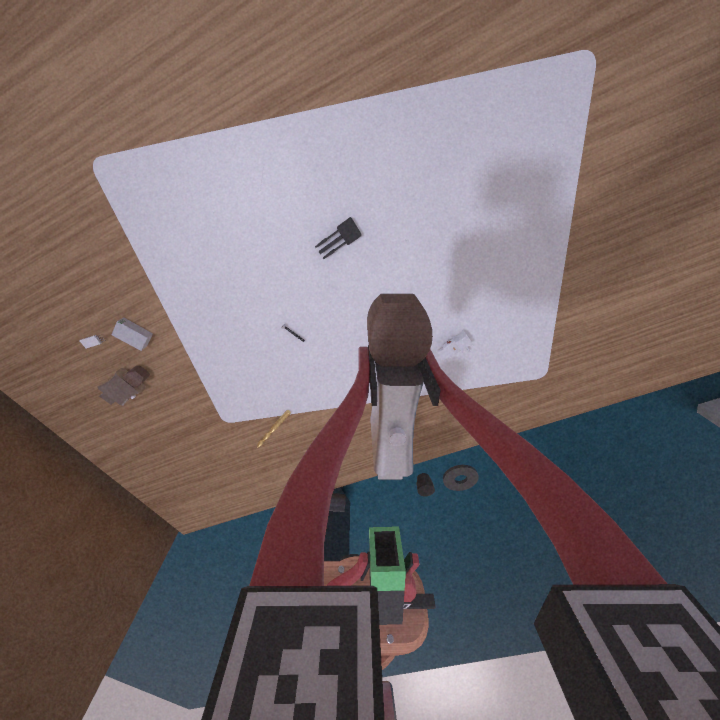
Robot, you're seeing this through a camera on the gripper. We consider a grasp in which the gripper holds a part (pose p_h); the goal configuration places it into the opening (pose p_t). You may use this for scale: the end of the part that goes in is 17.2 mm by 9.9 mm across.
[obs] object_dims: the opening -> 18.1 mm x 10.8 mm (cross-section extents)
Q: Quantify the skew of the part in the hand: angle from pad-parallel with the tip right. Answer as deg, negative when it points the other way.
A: 0
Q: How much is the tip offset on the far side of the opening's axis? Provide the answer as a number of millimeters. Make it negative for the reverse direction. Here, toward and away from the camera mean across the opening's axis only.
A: 0.2
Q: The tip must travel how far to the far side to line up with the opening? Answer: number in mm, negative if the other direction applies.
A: -0.2
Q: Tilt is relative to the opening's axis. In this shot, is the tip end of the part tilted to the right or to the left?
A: It's tilted to the left.
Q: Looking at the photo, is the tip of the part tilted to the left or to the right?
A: To the left.
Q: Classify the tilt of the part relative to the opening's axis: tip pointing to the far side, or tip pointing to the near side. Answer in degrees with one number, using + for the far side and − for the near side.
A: 4
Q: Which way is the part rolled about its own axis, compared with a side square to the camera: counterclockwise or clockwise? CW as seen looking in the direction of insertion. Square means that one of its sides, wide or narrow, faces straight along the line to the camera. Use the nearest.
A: counterclockwise
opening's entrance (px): (386, 547)
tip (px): (388, 464)
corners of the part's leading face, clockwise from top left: (376, 450), (396, 450), (401, 479), (378, 479)
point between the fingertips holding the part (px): (393, 351)
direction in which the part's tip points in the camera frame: [-0.01, 0.90, 0.44]
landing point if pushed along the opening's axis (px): (386, 547)
